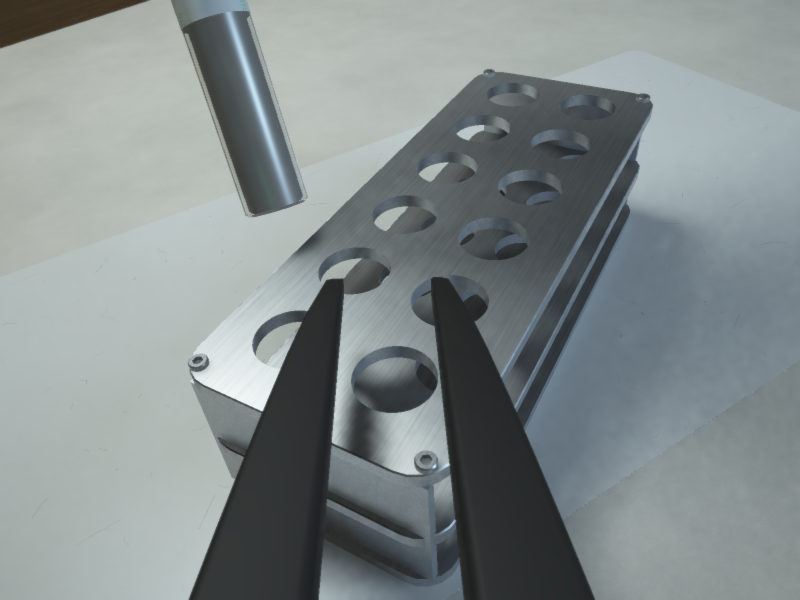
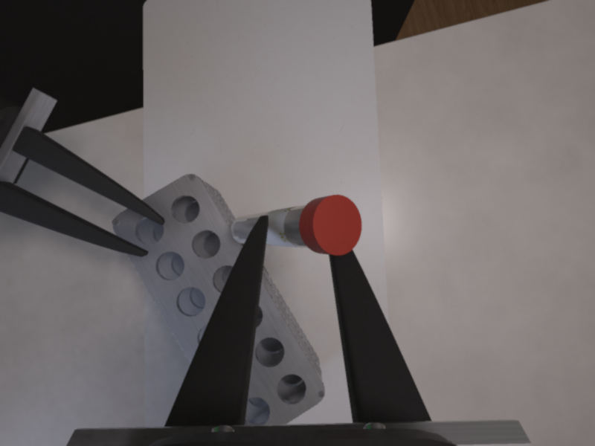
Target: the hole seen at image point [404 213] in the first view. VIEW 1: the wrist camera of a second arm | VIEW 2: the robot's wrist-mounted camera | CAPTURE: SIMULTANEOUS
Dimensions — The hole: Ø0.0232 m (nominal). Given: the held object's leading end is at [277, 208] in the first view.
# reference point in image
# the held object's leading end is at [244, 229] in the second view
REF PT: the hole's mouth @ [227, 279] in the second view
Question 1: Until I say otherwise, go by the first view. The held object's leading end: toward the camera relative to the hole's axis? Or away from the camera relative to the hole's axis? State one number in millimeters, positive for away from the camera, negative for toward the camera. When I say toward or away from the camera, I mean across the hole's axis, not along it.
-0.4
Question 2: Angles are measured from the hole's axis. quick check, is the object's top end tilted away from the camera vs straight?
yes
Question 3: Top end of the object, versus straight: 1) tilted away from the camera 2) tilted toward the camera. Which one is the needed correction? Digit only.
2
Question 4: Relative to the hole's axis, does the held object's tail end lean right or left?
Left
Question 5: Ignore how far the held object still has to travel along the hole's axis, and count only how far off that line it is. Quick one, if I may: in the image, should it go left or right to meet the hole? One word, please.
right
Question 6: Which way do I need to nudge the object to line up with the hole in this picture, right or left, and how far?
Right, 42.7 mm
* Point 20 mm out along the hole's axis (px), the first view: [401, 163]
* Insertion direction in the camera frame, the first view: [0.06, 0.73, 0.68]
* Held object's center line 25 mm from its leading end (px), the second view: [256, 228]
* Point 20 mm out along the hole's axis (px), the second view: [220, 282]
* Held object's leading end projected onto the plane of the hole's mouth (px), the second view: [246, 230]
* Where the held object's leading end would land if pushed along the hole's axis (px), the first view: [283, 231]
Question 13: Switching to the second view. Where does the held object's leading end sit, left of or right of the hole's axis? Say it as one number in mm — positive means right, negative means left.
15.0
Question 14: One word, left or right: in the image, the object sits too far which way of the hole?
right
